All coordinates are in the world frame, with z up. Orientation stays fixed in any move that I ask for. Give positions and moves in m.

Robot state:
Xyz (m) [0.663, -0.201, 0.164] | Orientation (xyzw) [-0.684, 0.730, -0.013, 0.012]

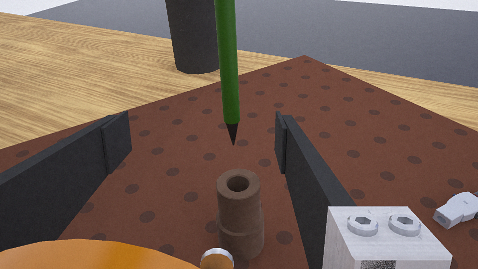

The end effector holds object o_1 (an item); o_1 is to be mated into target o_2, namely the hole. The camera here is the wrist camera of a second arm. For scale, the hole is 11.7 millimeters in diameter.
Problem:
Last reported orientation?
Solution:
[-0.684, 0.730, -0.013, 0.012]
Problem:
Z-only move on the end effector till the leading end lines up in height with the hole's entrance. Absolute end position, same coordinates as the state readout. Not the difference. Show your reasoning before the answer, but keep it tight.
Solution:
Now at [0.663, -0.201, 0.164]
Move by [0.000, 0.000, -0.023]
x: 0.663 + 0.000 = 0.663
y: -0.201 + 0.000 = -0.201
z: 0.164 - 0.023 = 0.141
Final answer: [0.663, -0.201, 0.141]
